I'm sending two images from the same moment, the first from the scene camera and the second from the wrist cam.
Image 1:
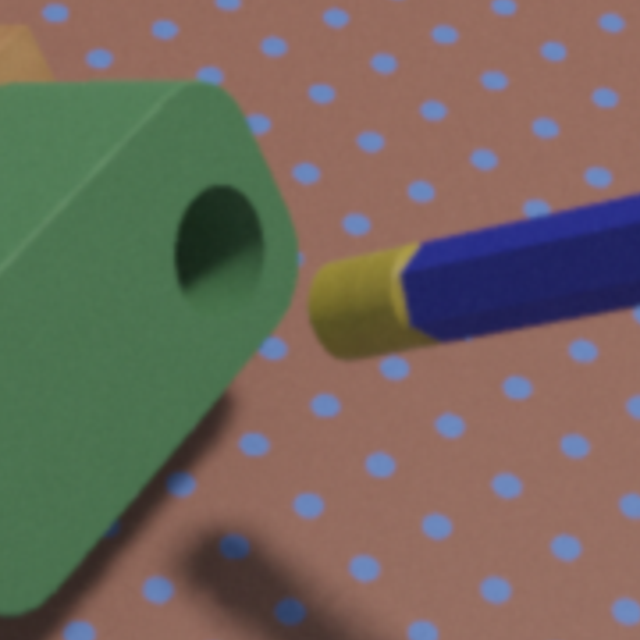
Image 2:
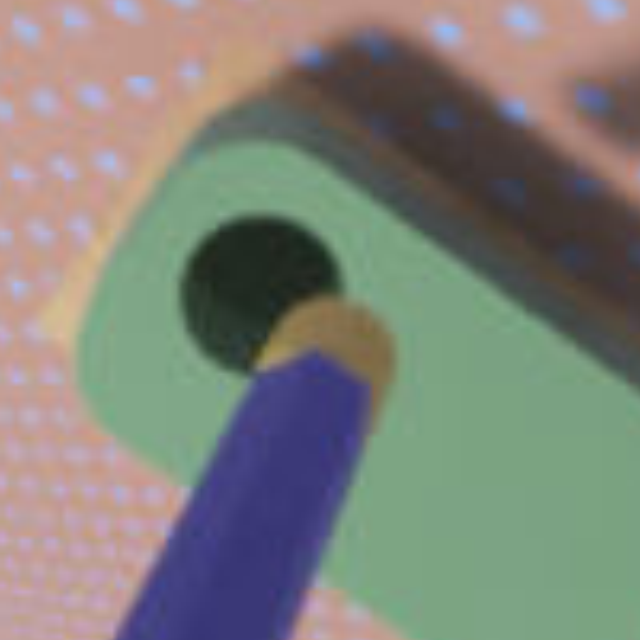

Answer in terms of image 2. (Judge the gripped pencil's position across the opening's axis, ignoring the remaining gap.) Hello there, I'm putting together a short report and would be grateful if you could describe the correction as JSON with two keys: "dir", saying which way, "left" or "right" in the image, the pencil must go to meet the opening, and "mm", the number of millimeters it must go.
{"dir": "left", "mm": 6.6}
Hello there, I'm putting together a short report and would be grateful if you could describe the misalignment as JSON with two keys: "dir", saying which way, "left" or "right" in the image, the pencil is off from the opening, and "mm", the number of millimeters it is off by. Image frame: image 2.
{"dir": "right", "mm": 6.6}
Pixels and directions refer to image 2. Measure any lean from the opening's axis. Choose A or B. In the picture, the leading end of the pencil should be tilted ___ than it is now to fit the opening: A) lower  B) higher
A
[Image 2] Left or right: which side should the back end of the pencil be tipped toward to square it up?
Right
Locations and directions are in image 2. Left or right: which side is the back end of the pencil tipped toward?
Left
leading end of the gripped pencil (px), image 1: [336, 313]
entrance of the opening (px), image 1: [220, 252]
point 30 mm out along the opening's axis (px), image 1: [431, 261]
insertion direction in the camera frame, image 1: [-0.76, -0.03, 0.65]
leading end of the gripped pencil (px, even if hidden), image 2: [336, 355]
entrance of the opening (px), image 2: [262, 297]
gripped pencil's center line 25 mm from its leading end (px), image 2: [287, 461]
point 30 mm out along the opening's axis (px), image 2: [258, 367]
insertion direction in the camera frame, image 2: [-0.01, -0.33, 0.94]
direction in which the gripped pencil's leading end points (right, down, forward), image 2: [0.16, -0.43, 0.89]
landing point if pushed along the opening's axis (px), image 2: [332, 310]
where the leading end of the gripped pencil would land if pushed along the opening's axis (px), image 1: [200, 305]
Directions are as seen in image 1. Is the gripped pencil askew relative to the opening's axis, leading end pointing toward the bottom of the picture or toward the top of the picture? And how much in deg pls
11 degrees down
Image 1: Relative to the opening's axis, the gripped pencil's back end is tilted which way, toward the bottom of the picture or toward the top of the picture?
up
